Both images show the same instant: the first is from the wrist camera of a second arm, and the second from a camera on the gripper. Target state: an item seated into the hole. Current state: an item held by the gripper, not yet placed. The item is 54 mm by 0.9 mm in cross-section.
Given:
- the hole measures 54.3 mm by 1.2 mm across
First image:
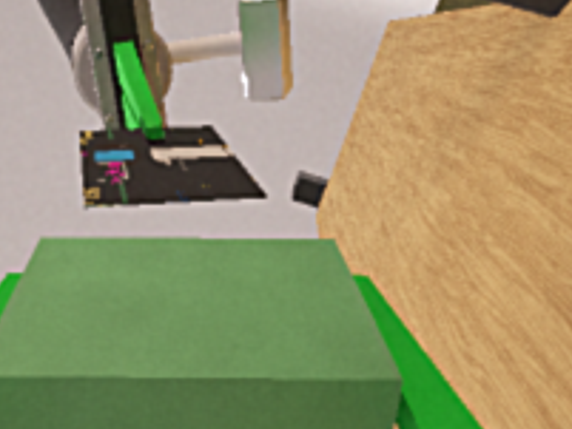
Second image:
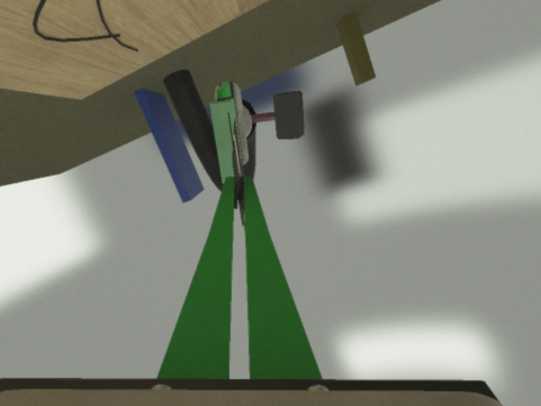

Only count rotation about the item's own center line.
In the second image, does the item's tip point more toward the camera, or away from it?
away
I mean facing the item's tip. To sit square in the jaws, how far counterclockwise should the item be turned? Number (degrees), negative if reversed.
7
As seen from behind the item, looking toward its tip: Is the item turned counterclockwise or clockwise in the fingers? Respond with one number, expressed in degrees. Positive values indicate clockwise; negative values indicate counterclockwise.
-7
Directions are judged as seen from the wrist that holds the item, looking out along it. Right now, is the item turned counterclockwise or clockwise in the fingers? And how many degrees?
7 degrees counterclockwise
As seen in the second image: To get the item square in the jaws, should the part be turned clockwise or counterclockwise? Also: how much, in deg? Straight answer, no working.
7 degrees clockwise
